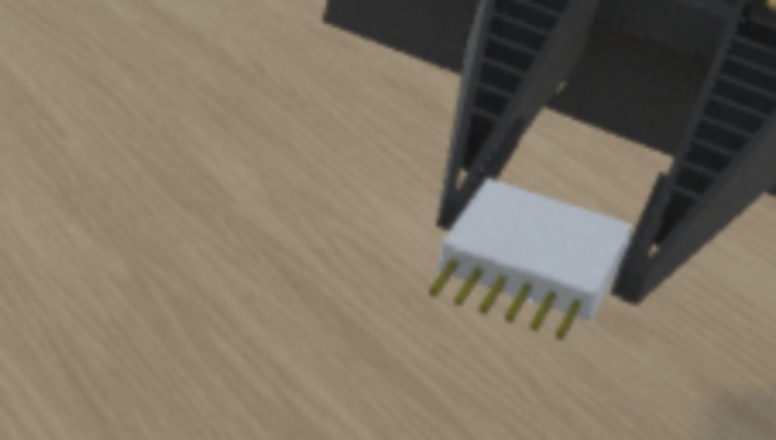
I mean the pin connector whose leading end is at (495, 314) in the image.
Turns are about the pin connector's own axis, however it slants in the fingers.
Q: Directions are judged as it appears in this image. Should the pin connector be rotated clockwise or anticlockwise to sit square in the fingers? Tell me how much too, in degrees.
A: clockwise, 6 degrees
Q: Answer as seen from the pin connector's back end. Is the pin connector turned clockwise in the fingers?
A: yes
